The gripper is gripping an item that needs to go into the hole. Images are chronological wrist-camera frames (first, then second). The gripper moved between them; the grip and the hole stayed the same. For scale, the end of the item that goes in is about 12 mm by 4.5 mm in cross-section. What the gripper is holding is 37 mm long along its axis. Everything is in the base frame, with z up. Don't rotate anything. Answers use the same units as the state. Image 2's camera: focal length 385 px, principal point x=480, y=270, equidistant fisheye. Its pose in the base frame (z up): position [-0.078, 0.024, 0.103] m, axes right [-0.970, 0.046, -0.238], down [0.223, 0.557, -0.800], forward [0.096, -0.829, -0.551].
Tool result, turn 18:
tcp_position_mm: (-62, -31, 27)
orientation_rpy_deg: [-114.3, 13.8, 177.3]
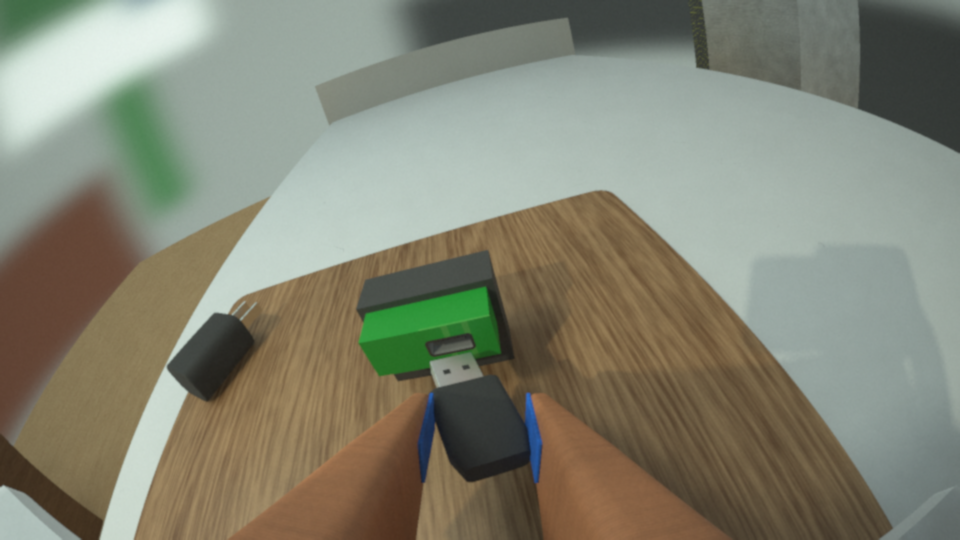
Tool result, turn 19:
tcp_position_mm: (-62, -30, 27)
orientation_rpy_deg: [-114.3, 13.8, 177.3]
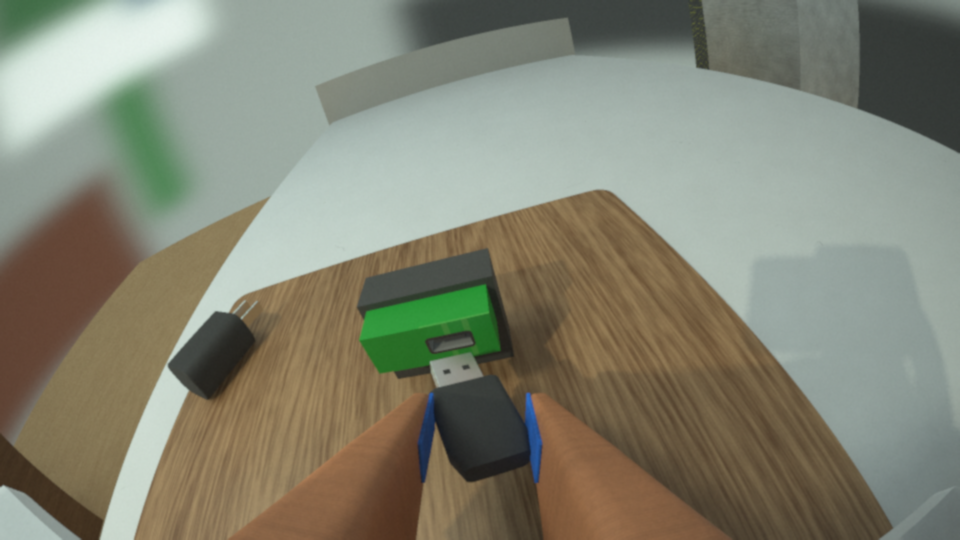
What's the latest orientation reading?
[-114.3, 13.8, 177.3]
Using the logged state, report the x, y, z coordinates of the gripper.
(-62, -30, 27)
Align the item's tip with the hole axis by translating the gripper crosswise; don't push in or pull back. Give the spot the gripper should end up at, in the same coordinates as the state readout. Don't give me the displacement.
(-62, -30, 27)
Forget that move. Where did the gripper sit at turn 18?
(-62, -31, 27)
